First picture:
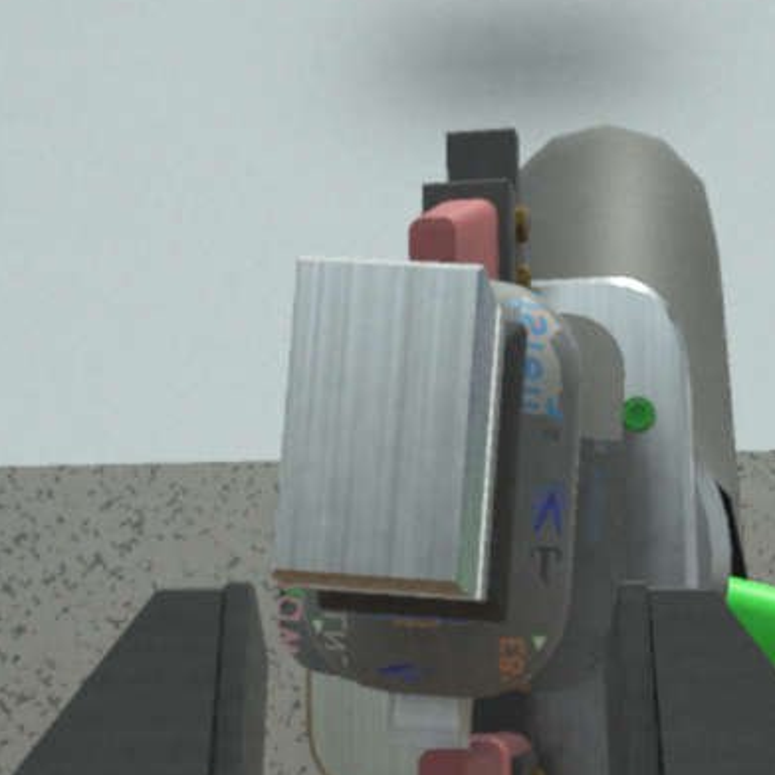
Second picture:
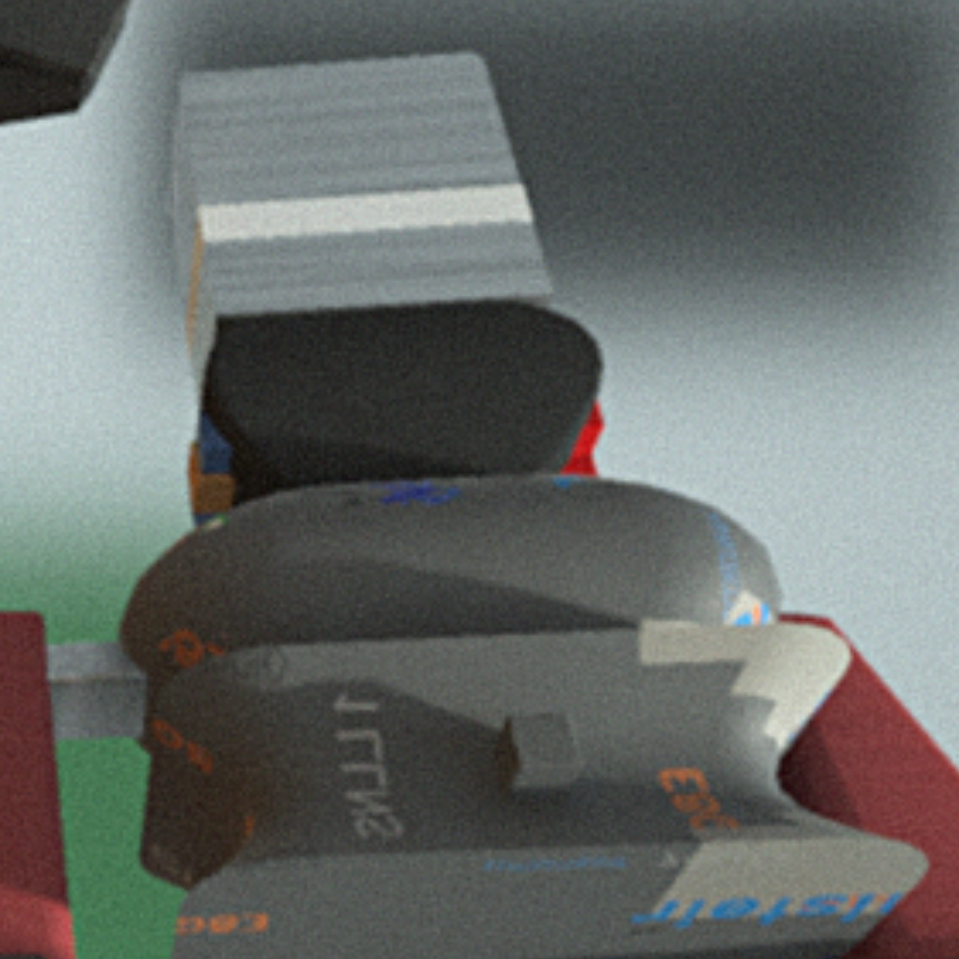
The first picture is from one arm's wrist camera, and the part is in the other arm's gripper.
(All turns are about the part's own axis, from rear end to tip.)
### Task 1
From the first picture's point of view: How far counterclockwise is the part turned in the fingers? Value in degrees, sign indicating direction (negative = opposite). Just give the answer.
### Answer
-5.4

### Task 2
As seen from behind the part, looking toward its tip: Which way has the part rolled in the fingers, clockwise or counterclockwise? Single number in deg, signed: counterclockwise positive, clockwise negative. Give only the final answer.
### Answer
5.4

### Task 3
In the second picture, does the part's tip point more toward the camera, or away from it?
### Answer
away

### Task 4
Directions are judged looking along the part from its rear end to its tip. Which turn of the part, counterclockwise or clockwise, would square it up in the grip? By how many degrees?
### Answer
clockwise, 5.4°
